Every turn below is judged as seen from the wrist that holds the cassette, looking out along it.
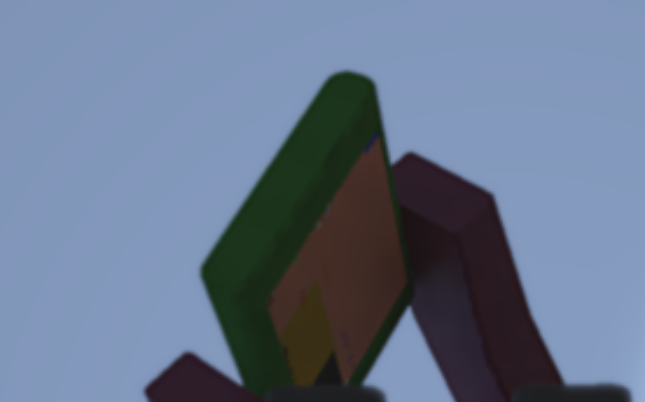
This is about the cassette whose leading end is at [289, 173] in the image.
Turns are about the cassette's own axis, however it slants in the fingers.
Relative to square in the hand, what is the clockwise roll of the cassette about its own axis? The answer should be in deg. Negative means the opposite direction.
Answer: 15.9

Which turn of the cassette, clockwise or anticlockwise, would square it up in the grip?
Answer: Anticlockwise
